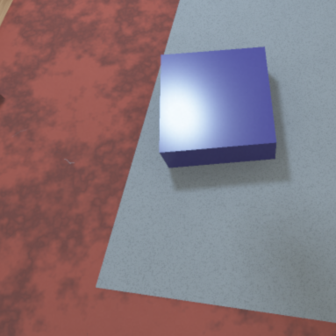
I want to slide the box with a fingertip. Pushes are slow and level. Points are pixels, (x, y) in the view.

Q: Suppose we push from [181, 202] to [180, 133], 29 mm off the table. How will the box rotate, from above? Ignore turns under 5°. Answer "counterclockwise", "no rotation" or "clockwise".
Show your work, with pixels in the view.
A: In the view, it goes mostly up.
The center of mass is at [217, 106]. Projected to the push's height, it's at [216, 101].
The push's line passes left of the center of mass.
Pushing up, left of the center of mass, turns it clockwise.
Answer: clockwise
